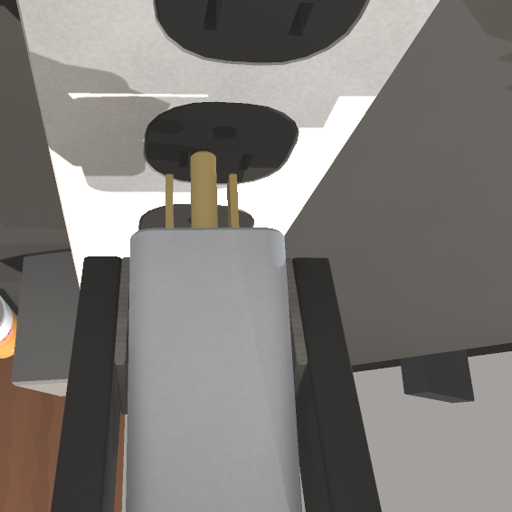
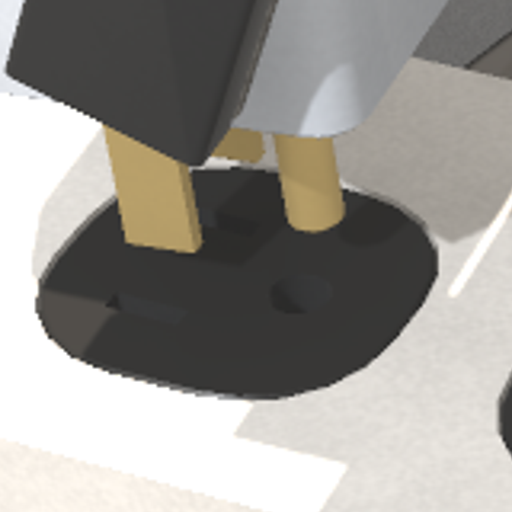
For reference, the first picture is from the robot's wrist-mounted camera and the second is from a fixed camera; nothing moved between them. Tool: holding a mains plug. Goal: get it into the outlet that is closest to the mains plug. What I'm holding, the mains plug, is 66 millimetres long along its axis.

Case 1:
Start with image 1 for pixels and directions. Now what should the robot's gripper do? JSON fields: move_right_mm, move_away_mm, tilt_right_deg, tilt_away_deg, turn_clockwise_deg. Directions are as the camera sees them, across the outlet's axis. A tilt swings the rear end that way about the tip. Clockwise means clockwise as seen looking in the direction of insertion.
{"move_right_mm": 3.4, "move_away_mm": 0.5, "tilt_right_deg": -1, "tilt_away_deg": -3, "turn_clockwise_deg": 4}
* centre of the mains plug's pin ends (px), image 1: (201, 168)
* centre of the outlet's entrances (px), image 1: (218, 148)
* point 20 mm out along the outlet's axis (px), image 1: (220, 241)
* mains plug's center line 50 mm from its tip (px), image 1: (207, 435)
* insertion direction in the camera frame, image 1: [0.00, -0.93, 0.36]
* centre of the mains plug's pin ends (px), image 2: (252, 209)
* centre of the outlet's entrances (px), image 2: (237, 278)
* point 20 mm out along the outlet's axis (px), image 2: (213, 83)
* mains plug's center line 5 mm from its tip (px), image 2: (243, 160)
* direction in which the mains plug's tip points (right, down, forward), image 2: [0.11, 0.82, 0.55]
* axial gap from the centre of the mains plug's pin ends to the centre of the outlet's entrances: 4.7 mm
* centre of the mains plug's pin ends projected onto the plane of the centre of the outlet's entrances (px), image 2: (258, 254)
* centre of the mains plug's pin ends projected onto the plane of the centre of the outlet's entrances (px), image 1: (201, 147)
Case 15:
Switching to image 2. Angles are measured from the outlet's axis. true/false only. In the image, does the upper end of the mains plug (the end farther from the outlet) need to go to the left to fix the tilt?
false
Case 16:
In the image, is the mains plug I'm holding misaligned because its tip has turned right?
Yes
